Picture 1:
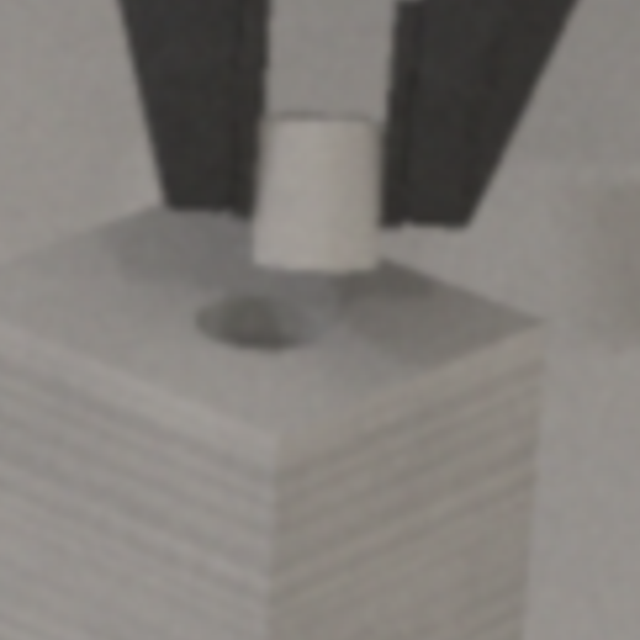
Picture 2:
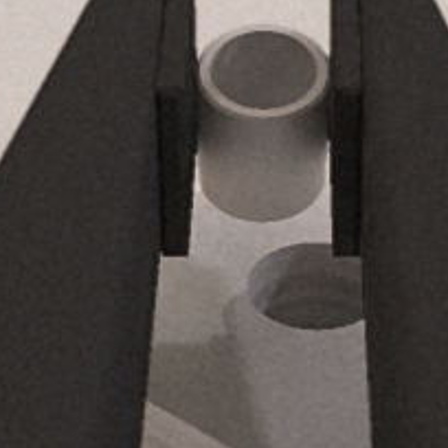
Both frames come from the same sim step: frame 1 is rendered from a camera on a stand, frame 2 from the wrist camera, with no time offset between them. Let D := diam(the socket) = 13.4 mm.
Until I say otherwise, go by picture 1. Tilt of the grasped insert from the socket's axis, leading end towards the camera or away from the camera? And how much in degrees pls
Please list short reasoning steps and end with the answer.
If it were straight, the grasped insert would be seen about 67° from end-on
It's seen about 83° from end-on
Its rear end leans 83 - 67 = 16° away from the camera, so its leading end points towards the camera
Final answer: 16 degrees towards
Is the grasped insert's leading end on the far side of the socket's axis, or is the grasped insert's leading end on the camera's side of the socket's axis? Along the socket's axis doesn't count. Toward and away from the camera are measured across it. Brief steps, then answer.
Picture 1: leading end at [316, 262], socket at [261, 323]
Picture 2: leading end at [262, 171], socket at [316, 284]
Let g be the gap along the axis, d the offset away from picture 1's camera, and s the offset to the right in picture 1
s ≈ 5.0 mm
In picture 1 it looks 6.2 mm out along the axis: 0.92 g + 0.4 d = 6.2
In picture 2 it looks 10.6 mm out along the axis: 0.79 g - 0.61 d - 0.03 s = 10.6
Solving: g = 9.2 mm, d = -5.7 mm
Final answer: Camera's side
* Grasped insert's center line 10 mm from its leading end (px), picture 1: [320, 161]
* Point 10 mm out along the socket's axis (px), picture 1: [266, 230]
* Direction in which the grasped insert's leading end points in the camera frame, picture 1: [-0.05, 0.98, 0.19]
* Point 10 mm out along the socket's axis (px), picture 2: [317, 198]
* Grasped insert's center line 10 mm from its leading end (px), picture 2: [263, 101]
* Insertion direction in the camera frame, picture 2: [0.00, 0.89, 0.46]
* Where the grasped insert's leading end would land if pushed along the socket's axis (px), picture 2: [262, 250]
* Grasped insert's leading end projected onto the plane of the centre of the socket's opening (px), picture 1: [311, 348]
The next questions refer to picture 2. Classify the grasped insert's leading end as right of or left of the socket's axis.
Left
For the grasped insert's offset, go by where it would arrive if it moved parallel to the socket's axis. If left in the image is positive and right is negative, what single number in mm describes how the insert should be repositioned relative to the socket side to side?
-5.2 mm
